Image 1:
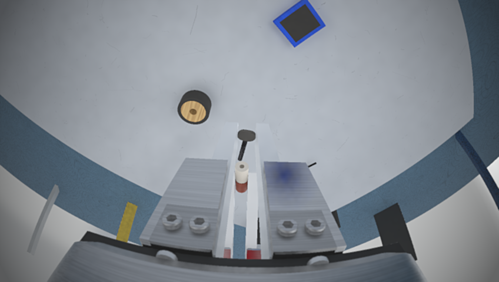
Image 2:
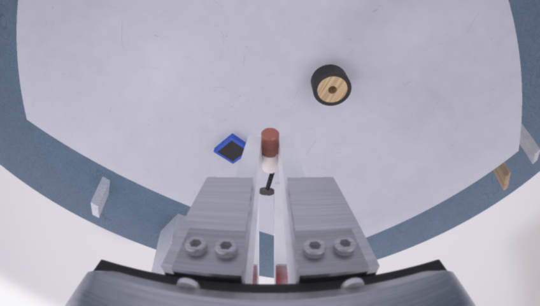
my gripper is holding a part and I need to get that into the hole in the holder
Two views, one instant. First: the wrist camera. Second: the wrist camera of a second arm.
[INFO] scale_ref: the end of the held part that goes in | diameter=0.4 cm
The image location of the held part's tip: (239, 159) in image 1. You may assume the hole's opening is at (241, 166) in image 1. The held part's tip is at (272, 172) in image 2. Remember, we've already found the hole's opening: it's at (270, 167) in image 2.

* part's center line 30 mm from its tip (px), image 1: (246, 135)
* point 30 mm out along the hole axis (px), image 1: (242, 142)
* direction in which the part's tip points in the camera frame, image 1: [-0.21, 0.69, 0.70]
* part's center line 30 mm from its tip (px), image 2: (266, 191)
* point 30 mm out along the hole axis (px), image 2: (270, 188)
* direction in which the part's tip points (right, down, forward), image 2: [0.17, -0.68, -0.72]
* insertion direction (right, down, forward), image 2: [0.00, -0.67, -0.74]
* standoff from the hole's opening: 0.79 cm
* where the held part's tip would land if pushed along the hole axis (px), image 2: (272, 165)
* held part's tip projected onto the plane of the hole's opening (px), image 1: (239, 165)
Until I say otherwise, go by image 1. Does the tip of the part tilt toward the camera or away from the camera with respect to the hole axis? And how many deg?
away, 2°
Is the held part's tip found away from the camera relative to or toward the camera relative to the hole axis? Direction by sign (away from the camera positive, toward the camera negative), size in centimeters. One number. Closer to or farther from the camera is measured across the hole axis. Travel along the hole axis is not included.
0.14
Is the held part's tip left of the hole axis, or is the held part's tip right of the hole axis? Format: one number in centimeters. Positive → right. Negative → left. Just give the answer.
-0.19
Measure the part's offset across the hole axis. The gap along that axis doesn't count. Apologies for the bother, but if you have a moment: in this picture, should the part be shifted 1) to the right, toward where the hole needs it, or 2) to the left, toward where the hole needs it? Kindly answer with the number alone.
1
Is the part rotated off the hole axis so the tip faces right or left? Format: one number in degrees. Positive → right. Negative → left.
-10
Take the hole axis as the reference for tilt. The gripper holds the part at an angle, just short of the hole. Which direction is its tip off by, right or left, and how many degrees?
Left, 10 degrees
